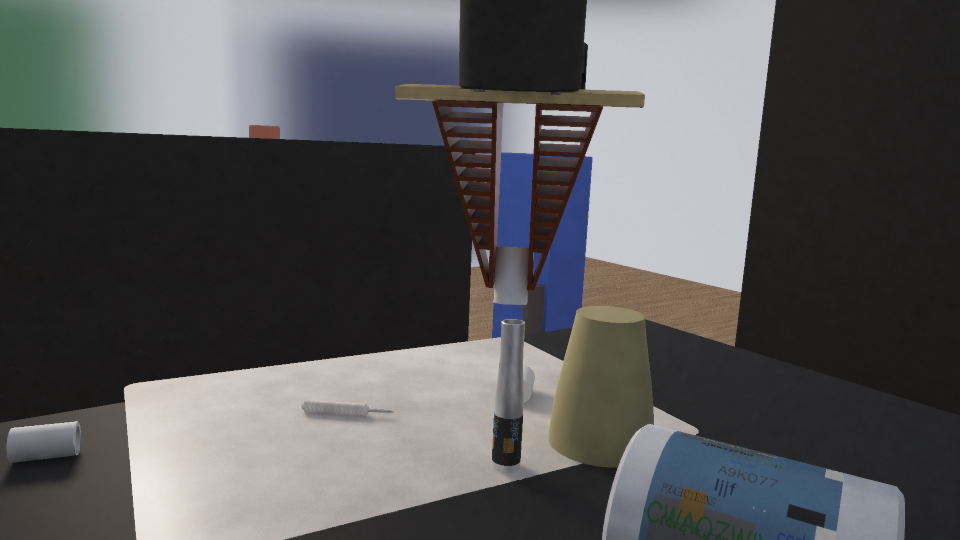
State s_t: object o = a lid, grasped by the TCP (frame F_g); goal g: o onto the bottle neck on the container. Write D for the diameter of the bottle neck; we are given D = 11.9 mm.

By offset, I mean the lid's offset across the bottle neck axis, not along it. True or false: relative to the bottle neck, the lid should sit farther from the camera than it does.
False

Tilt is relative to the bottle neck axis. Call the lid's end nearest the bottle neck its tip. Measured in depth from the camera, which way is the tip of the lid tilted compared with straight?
Toward the camera

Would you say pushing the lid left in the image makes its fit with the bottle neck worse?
Yes

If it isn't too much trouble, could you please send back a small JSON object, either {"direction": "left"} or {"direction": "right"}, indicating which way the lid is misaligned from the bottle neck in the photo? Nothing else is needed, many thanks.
{"direction": "left"}

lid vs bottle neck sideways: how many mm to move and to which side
2 mm, right
